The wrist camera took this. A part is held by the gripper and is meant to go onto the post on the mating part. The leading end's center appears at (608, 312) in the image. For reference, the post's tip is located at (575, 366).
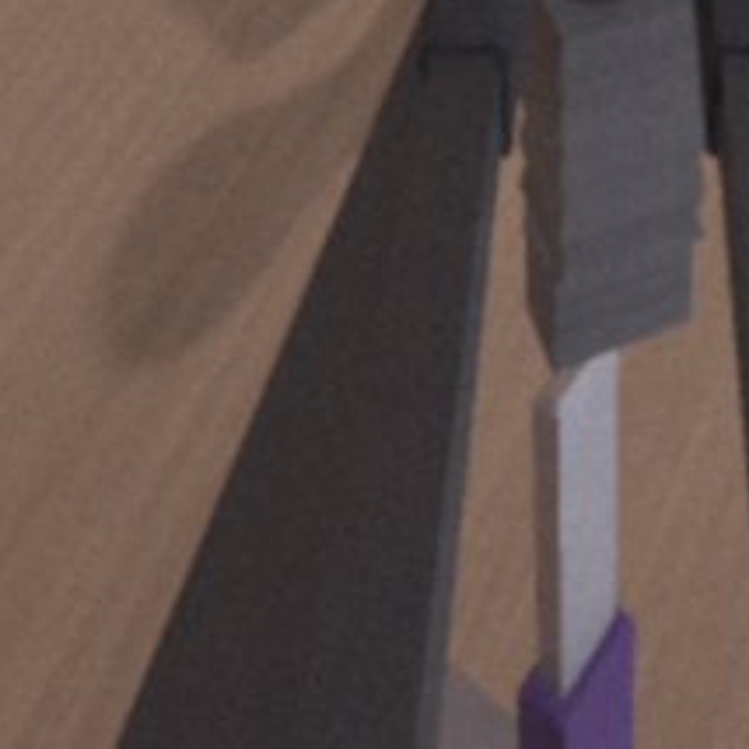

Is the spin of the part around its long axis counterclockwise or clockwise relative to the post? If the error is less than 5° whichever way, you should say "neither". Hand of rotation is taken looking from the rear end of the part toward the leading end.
clockwise
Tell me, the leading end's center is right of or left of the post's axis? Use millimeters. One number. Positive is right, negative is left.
4
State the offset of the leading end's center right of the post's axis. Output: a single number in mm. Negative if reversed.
4
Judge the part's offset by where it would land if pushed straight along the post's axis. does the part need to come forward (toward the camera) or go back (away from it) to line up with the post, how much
back, 3 mm
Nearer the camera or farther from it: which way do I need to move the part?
Farther from it.
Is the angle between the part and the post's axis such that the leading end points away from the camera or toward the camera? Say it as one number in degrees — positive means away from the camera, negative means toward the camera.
0
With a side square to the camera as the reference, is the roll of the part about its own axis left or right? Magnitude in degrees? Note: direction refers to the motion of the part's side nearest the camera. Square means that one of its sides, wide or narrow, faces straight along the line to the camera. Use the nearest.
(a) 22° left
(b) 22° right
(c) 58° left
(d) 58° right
b
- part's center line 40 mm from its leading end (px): (610, 28)
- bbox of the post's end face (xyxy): [543, 330, 605, 403]
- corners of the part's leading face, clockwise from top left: (523, 303), (659, 252), (694, 321), (551, 377)
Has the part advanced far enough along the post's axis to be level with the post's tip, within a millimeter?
no
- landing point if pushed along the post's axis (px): (608, 385)
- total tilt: 0°
